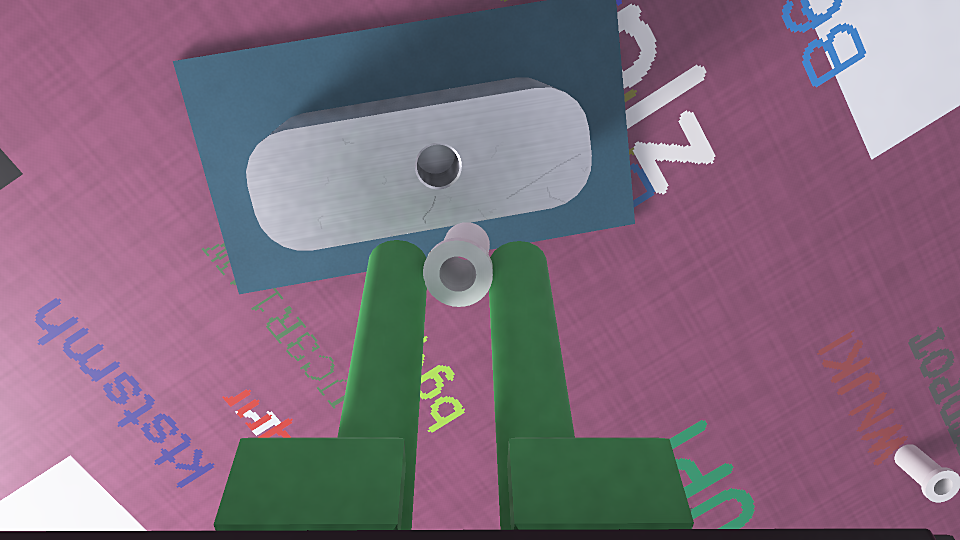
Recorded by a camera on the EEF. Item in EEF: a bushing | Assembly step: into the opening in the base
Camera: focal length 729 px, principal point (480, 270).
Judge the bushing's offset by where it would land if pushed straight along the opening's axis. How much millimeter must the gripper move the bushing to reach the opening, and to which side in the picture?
4.3 mm to the left
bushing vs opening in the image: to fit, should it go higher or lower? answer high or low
high
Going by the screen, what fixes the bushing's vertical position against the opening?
Bring it higher
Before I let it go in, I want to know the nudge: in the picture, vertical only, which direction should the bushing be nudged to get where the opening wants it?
Up
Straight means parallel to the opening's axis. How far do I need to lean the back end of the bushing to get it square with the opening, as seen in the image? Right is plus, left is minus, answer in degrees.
9.9°
